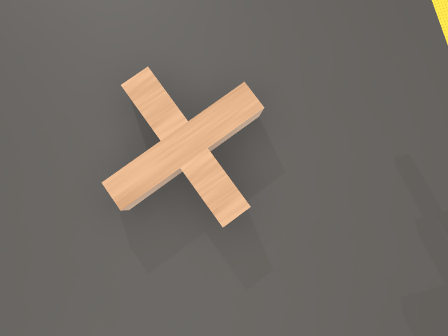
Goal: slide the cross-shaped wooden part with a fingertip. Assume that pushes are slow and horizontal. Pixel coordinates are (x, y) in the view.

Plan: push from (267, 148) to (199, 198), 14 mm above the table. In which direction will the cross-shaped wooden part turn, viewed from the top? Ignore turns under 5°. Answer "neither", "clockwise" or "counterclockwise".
clockwise
